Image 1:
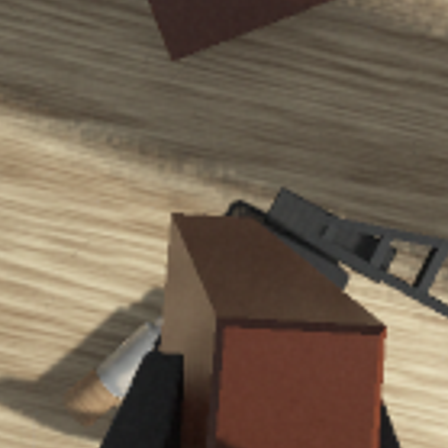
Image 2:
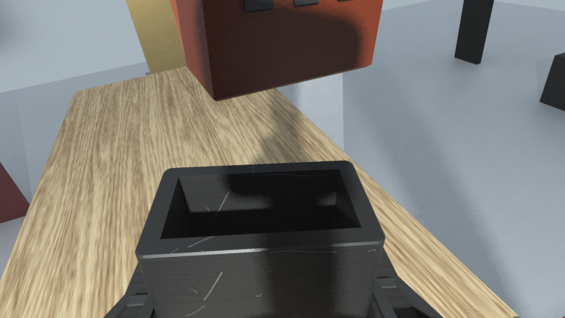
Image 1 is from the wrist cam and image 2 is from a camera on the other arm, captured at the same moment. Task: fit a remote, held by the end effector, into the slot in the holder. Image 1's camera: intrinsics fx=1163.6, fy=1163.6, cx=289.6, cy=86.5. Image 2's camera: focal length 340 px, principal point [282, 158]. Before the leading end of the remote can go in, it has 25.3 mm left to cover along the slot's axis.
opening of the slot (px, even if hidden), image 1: [246, 338]
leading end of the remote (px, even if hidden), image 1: [204, 303]
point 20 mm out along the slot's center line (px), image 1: [249, 353]
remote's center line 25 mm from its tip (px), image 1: [213, 324]
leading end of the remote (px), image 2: [280, 69]
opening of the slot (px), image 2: [261, 199]
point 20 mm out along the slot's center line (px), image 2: [257, 119]
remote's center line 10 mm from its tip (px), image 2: [281, 21]
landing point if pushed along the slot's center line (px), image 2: [280, 164]
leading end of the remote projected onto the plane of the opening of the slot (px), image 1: [205, 289]
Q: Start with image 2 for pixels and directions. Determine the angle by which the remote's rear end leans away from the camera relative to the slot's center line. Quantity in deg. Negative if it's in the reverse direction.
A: -4
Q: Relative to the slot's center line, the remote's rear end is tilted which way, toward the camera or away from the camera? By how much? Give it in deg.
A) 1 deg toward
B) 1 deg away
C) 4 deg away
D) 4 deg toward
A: D
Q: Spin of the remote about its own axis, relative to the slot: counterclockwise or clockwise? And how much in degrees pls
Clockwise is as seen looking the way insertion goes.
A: 24 deg counterclockwise
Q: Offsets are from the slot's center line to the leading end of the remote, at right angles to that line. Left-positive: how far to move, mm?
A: 4.9 mm
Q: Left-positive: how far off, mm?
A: -4.9 mm
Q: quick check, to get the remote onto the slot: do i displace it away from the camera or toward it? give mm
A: toward the camera, 13.8 mm
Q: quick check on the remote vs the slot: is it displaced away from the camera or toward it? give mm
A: away from the camera, 13.8 mm
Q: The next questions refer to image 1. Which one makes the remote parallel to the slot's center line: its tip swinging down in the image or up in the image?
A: down
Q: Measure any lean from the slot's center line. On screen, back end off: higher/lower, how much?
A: Lower, 2°
